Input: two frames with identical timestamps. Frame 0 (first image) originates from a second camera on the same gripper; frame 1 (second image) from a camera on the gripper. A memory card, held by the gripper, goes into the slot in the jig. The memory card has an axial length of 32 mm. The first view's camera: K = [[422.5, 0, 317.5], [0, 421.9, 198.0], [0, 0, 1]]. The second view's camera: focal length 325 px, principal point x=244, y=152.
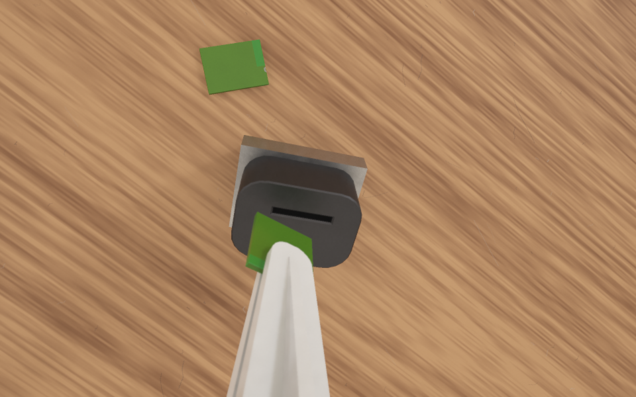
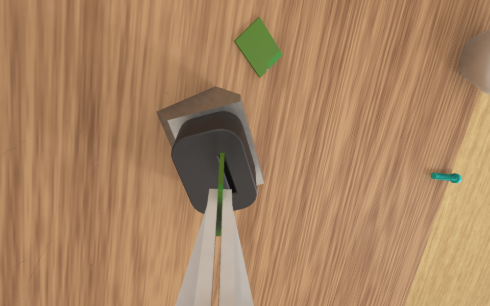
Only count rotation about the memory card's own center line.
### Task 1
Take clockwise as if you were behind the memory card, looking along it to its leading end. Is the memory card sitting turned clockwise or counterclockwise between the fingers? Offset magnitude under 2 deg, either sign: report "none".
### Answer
none
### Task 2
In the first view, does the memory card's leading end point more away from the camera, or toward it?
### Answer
Away
